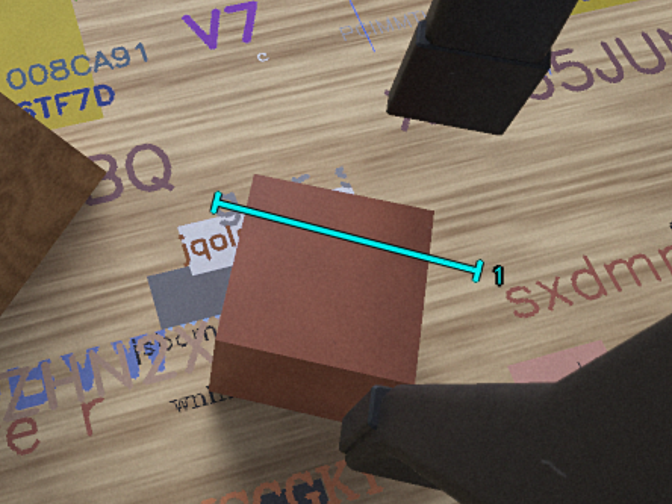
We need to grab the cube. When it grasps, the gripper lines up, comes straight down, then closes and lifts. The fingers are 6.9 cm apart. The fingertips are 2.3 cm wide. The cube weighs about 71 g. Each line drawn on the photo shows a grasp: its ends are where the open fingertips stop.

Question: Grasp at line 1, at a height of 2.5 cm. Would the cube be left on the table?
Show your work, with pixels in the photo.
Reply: Open fingertips: (215, 202) and (477, 271)
Way in: clear.
The fingers overlap it by 1.8 cm from their tips.
Width at the pads: 4.2 cm
Once gripped, the pads press on it head-on.
Weight: about 71 g
Center of mass: (312, 307), 1.8 cm horizontally from the middle of where it's gripped
The pads can hold that.
Answer: No
